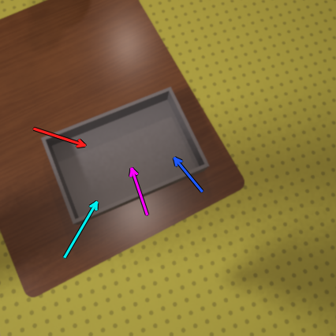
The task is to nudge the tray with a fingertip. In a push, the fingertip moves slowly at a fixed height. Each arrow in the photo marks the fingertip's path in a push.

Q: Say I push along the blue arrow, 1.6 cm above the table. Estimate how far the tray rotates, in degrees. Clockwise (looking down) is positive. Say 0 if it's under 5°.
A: -15
